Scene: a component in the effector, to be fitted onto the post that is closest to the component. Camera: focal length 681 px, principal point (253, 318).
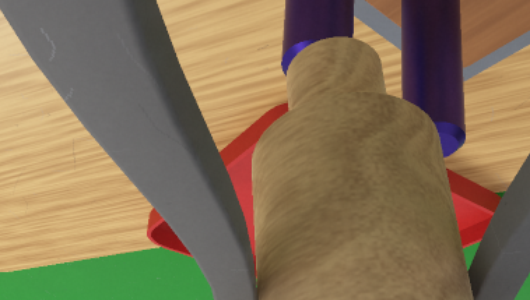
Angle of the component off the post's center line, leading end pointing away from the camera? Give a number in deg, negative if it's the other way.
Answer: 7
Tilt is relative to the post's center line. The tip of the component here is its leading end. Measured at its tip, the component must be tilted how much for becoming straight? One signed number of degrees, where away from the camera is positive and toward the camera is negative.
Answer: -7°
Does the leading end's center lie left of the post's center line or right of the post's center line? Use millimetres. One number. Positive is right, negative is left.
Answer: 4
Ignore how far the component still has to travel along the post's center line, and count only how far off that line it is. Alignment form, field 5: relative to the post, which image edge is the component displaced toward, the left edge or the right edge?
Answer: Right edge
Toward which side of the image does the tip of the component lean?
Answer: Left
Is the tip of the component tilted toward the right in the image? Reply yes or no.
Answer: no
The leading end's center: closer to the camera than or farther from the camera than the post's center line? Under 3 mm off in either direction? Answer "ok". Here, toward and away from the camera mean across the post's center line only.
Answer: closer
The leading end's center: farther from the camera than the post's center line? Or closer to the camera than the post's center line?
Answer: closer
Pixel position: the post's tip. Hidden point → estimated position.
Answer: (316, 72)
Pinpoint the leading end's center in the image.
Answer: (333, 74)
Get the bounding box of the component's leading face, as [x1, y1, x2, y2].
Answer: [286, 35, 381, 109]
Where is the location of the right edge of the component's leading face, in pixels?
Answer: (381, 71)
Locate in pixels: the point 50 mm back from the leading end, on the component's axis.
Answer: (358, 272)
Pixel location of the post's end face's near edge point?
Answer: (317, 52)
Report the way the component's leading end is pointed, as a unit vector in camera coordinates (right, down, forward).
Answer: [-0.04, -0.89, 0.45]
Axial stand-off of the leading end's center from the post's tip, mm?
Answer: 4 mm
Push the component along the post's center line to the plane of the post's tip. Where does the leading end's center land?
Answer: (334, 58)
